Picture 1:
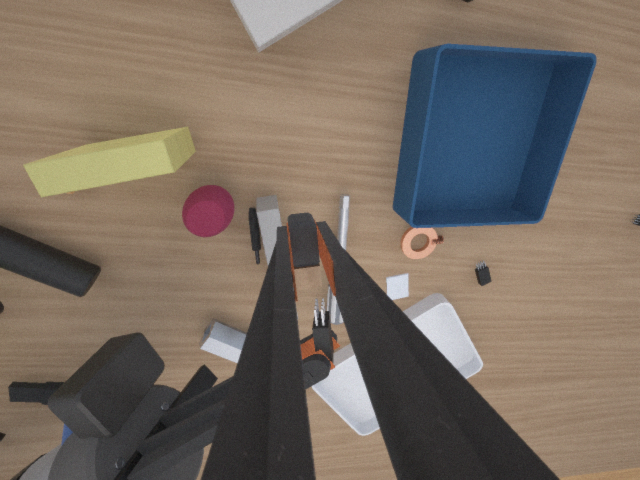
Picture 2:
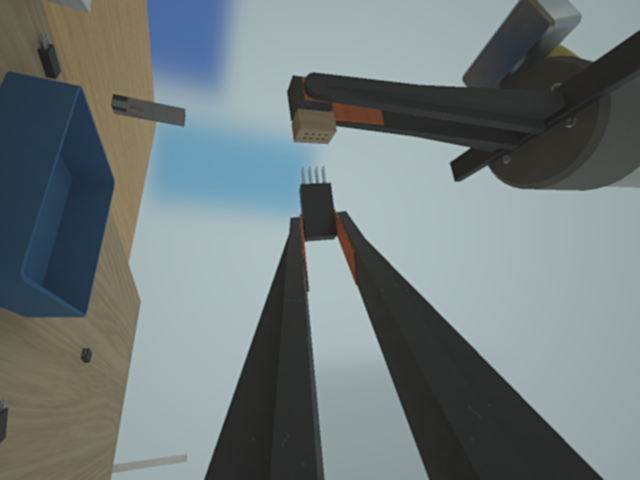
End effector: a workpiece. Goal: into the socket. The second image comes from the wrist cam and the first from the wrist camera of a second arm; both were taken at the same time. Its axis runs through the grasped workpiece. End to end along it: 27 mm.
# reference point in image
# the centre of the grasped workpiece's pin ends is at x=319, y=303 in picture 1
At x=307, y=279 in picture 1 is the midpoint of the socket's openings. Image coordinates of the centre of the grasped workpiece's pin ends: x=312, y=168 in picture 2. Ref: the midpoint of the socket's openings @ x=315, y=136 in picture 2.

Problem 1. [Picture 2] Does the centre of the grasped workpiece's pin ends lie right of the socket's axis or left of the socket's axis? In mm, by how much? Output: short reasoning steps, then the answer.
Tip at x=312, y=168, socket at x=315, y=136
Gap along the axis ≈ 11.3 mm
Pushed straight in, it lands at x=308, y=141
Its miss has a component of 7.4 px left
Scale that way ≈ 2.66 px/mm
Offset = 7.4 / 2.66 = 2.8 mm
=> left, 2.8 mm
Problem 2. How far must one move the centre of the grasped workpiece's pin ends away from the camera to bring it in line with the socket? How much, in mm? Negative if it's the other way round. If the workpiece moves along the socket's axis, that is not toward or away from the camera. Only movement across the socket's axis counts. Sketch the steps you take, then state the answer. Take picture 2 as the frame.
Picture 2: tip at x=312, y=168, socket at x=315, y=136
Picture 1: tip at x=319, y=303, socket at x=307, y=279
Let g be the gap along the axis, d the offset away from picture 2's camera, and s the offset to the right in picture 2
s ≈ -2.8 mm
In picture 2 it looks 11.0 mm out along the axis: 0.85 g + 0.52 d + 0.01 s = 11.0
In picture 1 it looks 3.4 mm across the axis (right is positive): 0.94 d - 0.35 s = 3.4
Solving: g = 11.4 mm, d = 2.6 mm
=> -2.6
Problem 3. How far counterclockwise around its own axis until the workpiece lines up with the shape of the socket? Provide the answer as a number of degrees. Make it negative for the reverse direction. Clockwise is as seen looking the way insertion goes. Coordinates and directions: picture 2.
-12
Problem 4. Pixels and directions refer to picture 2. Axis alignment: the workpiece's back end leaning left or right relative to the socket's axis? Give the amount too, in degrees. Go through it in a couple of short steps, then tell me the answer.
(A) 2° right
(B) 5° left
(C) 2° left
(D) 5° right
Tip at x=312, y=168
20 mm back along its center line: x=318, y=219
If it were straight, that would be at x=320, y=219
The difference has a component of 1.9 px left
At about 2.81 px/mm, that's 1.9 / 2.81 = 0.7 mm
Its back end leans asin(0.7 / 20) = 2° that way, so its tip points right
=> C
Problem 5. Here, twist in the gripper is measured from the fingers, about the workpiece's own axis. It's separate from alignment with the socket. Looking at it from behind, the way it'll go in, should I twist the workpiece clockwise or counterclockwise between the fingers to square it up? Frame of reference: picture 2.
counterclockwise
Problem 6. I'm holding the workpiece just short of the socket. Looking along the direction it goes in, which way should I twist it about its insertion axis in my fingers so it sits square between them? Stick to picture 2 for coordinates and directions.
Counterclockwise
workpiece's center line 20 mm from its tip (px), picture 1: x=324, y=346
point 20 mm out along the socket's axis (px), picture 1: x=312, y=326
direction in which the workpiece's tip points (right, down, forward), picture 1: [-0.11, -0.94, -0.33]
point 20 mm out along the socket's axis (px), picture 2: x=323, y=186
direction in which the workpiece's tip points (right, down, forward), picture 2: [-0.11, -0.96, 0.24]
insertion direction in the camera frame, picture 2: [-0.14, -0.96, 0.26]
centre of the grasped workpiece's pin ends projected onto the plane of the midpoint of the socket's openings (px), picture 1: x=316, y=276
